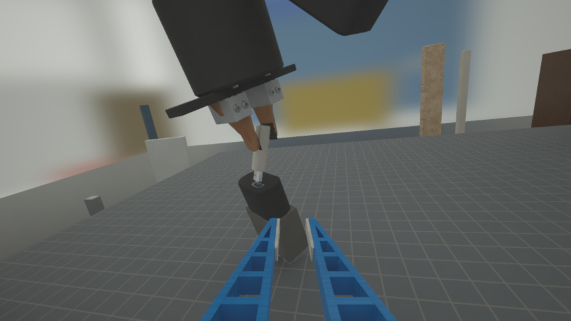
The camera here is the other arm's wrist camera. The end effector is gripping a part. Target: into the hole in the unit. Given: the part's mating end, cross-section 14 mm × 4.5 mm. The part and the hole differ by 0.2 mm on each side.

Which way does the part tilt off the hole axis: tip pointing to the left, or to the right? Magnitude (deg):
Left, 29°
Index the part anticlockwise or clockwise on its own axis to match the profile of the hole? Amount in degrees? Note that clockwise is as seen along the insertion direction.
Hard to tell from this view: probably between 10° anticlockwise and 39° anticlockwise. I'd look again from closer, or from another side.
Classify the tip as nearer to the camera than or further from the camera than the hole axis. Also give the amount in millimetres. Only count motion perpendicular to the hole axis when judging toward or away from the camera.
Nearer, 1.5 mm
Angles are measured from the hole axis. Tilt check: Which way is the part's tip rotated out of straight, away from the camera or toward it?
The tip is rotated 15° toward the camera.
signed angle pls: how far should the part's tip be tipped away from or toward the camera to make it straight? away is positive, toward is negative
+15°
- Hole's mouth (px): (257,184)
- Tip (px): (257,180)
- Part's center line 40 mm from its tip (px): (262,134)
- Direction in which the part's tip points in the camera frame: [-0.12, 0.99, 0.04]
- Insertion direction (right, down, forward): [0.30, 0.87, 0.38]
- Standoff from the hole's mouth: 4.6 mm
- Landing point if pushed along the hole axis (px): (258,184)
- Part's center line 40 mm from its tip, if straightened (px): (239,138)
